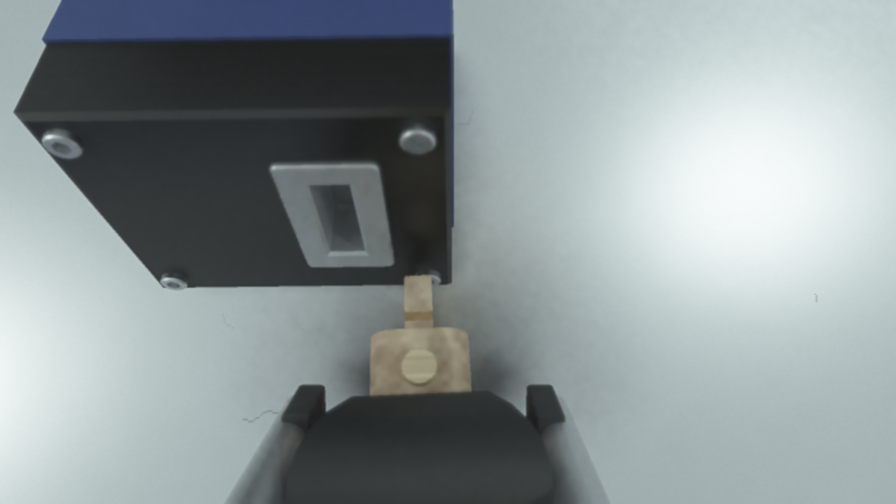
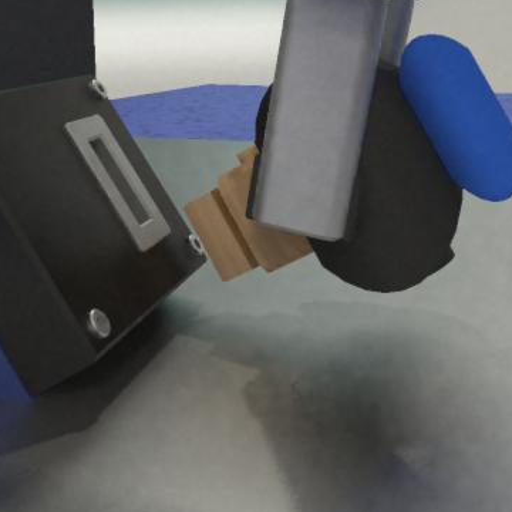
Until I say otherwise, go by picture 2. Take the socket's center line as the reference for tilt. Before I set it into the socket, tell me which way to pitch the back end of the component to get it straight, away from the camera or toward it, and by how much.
Toward the camera by 2°
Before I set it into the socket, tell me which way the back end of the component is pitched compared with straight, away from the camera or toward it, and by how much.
Away from the camera by 2°
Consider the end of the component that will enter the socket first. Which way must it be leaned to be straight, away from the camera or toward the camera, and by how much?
Away from the camera, 2°
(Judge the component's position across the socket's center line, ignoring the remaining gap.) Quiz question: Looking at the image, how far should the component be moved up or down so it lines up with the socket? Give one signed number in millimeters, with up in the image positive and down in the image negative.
+23.9 mm
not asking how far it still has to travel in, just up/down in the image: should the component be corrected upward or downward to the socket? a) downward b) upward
b
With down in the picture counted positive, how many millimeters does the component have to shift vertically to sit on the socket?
-23.9 mm
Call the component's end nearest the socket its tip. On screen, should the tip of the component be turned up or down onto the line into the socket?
down
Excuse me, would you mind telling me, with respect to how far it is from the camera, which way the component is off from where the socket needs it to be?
Too far from the camera
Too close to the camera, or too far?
Too far.
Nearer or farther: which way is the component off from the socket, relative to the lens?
Farther
